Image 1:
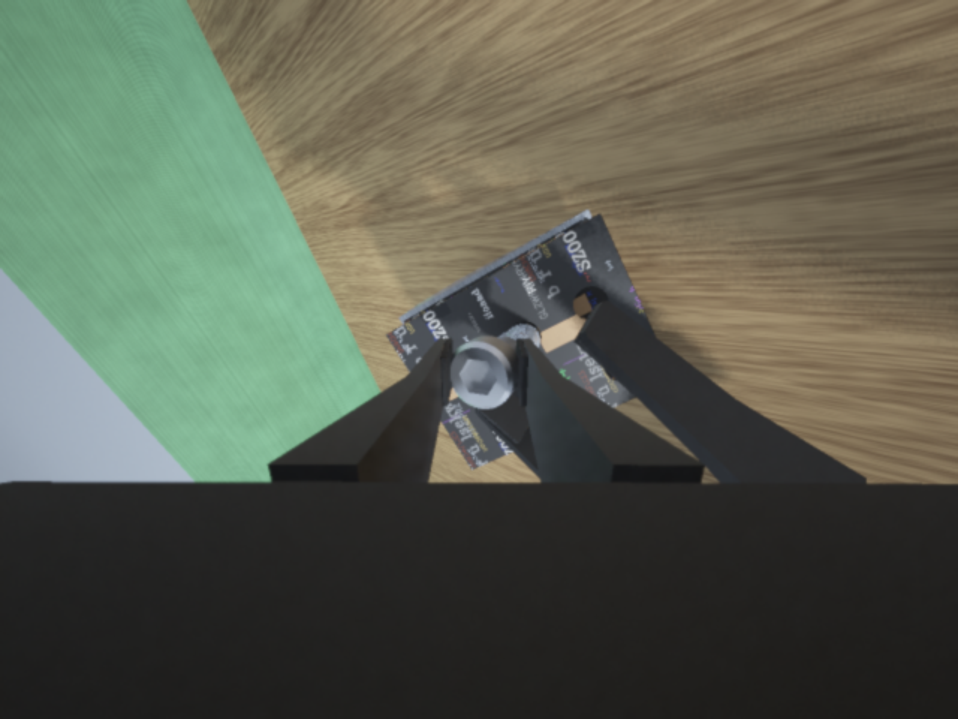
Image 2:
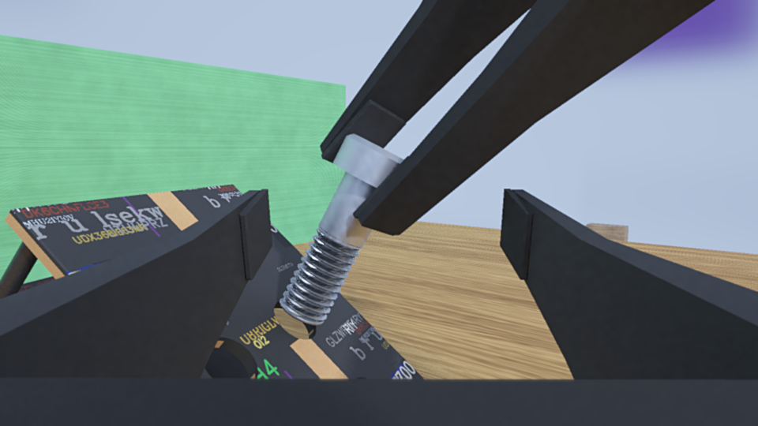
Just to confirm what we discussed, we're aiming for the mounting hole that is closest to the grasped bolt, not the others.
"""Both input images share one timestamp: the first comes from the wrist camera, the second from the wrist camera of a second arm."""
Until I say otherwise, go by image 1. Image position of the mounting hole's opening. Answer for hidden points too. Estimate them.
(524, 337)
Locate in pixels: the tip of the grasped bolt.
(524, 339)
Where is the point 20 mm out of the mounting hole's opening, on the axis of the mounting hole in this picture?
(526, 349)
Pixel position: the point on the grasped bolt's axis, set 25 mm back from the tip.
(508, 352)
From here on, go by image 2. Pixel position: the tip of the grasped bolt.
(301, 312)
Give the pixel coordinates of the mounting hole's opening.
(295, 319)
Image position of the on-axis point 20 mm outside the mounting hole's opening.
(332, 277)
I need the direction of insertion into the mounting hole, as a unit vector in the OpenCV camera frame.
[-0.63, 0.71, 0.32]
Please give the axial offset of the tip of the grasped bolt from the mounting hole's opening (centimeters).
0.32
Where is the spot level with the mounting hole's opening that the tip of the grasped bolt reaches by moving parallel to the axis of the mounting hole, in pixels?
(295, 319)
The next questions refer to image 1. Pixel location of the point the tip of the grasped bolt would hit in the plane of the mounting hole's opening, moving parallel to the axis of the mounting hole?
(524, 337)
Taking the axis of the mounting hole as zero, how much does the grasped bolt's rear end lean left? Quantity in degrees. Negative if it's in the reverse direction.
17.9
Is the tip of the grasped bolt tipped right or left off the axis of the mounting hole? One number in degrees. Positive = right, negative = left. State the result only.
17.9
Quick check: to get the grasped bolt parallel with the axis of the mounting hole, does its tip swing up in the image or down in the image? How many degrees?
0.4 degrees up
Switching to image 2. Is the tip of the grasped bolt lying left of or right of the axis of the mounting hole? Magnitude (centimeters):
0.00 cm
